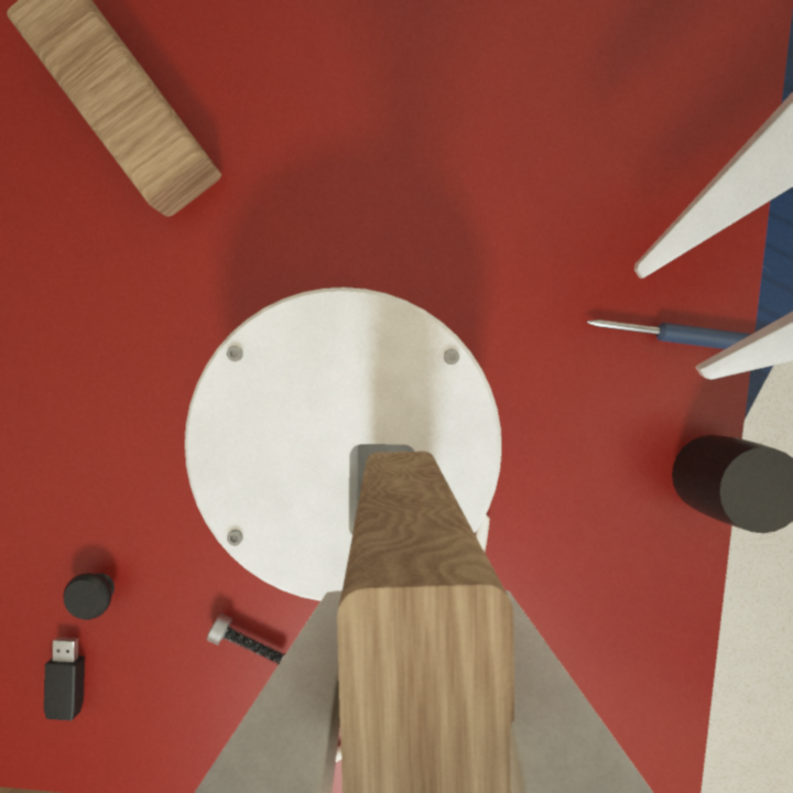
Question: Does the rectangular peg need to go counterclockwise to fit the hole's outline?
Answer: No
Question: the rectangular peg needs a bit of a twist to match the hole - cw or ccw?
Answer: cw
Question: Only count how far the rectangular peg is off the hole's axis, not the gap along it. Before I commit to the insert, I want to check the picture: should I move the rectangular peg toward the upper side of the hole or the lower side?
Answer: Move it toward the lower side in the picture.
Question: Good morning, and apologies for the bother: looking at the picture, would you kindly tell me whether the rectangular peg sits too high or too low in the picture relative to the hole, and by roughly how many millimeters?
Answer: Too high, by 1.5 mm
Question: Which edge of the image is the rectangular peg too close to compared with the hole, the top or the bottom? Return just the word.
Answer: top
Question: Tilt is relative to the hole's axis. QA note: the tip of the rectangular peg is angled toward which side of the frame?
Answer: Left
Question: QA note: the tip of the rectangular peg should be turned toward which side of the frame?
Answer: Right
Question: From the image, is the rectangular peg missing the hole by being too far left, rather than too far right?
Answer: No
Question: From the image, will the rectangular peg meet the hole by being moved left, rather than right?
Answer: Yes
